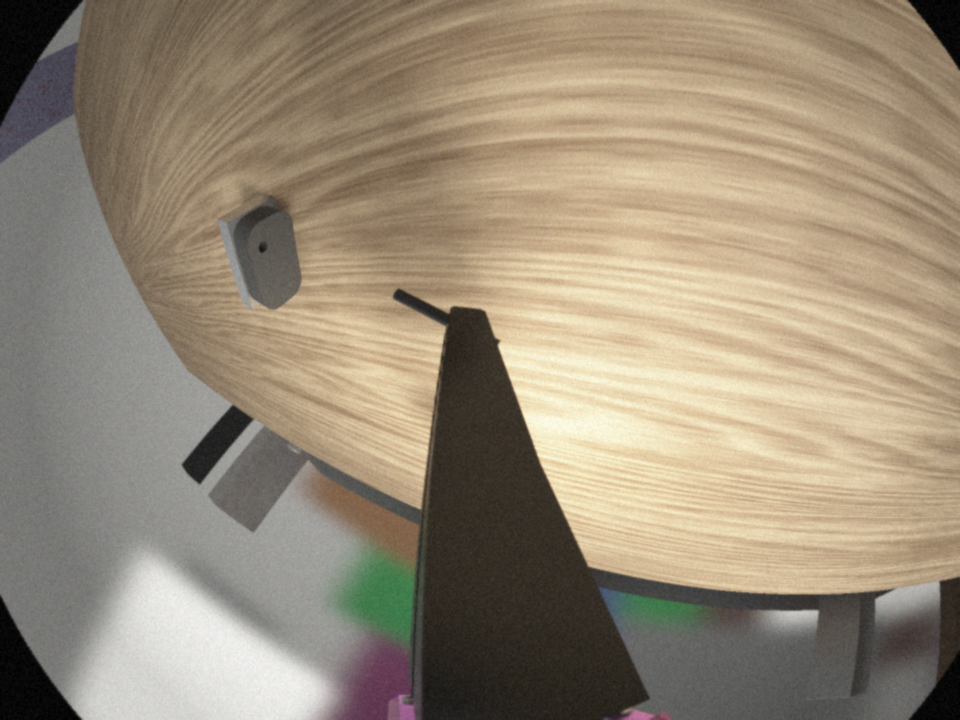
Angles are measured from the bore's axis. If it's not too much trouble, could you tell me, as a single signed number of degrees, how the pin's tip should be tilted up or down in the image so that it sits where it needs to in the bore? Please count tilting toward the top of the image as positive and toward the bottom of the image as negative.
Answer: -2°
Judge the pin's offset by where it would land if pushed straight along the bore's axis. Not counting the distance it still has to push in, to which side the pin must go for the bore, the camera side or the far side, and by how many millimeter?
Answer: To the far side, 10.2 mm.
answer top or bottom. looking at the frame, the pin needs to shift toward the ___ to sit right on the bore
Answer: bottom
